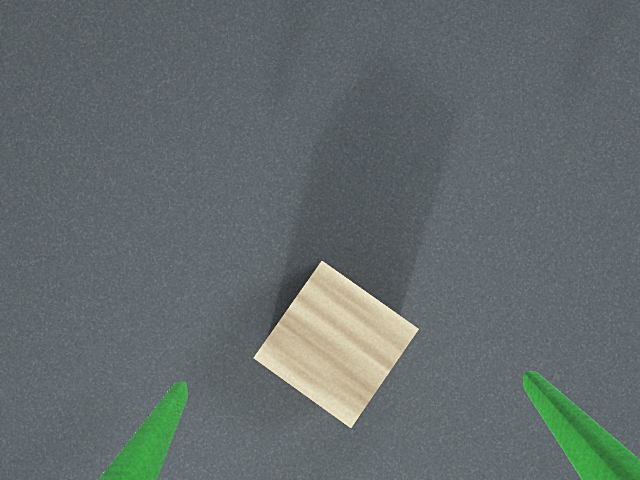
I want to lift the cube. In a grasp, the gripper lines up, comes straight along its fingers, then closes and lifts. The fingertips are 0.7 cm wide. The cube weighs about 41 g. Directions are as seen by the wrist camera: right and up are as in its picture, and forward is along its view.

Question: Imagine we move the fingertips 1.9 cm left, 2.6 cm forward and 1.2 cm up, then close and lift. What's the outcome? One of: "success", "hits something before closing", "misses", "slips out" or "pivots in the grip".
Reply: success

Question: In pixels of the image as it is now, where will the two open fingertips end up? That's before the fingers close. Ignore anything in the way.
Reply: [156, 336] and [444, 327]

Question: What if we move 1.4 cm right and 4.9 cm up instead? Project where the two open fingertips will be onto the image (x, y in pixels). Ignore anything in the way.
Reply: [231, 238] and [567, 227]

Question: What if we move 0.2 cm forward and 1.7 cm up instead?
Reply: [189, 333] and [520, 323]

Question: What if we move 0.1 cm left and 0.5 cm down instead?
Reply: [184, 406] and [520, 395]
